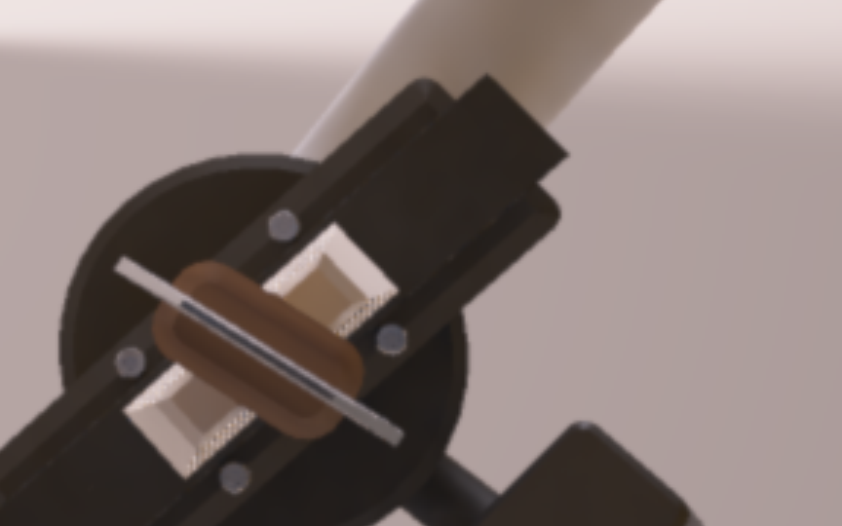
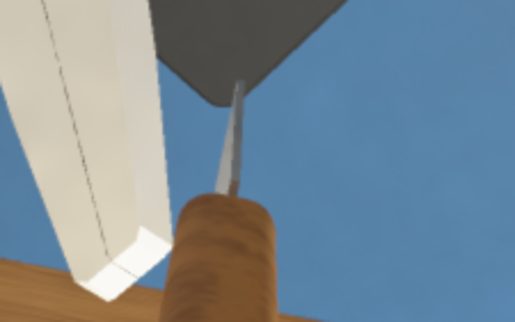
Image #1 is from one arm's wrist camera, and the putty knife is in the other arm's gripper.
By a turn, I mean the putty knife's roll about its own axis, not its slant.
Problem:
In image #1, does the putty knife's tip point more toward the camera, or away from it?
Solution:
toward

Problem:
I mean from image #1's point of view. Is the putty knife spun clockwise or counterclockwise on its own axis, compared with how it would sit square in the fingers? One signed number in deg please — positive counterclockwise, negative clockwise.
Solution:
15
